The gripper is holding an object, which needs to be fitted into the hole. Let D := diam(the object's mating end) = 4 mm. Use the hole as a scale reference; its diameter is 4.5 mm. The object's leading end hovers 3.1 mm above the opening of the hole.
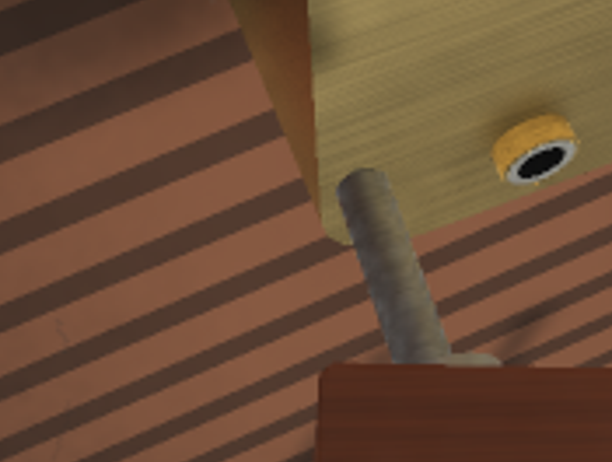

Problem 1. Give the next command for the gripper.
Swing the object's back end 3.0 deg right and 7.2 deg farther from the camera, pivoting on its tip. Move the object 13.5 mm right and 19.1 mm farther from the camera. Then slide it straight in.
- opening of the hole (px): (541, 162)
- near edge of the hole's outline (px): (537, 152)
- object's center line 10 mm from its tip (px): (399, 293)
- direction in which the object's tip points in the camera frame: [-0.32, -0.70, 0.63]
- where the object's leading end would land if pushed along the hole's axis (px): (344, 144)
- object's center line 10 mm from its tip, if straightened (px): (410, 296)
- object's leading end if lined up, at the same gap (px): (556, 193)
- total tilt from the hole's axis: 7.8 deg
